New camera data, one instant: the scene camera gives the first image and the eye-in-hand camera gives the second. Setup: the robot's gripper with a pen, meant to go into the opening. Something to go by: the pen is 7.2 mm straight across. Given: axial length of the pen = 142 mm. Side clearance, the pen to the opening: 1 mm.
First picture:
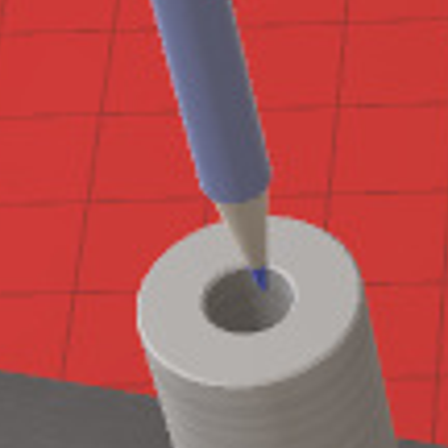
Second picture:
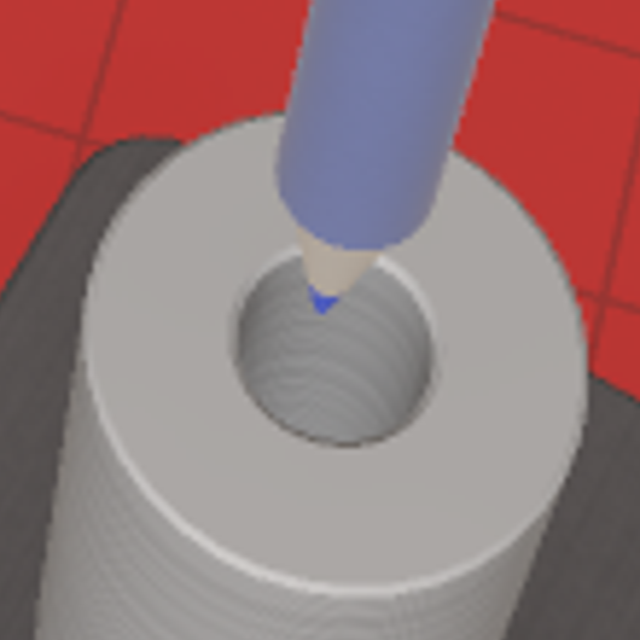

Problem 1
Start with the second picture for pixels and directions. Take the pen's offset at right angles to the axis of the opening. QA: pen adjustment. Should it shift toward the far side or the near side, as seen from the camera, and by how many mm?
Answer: Near side, 1.4 mm
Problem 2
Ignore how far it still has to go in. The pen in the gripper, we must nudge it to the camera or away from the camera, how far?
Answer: To the camera, 1.4 mm.
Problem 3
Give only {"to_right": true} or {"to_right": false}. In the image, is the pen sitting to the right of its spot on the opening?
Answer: {"to_right": false}
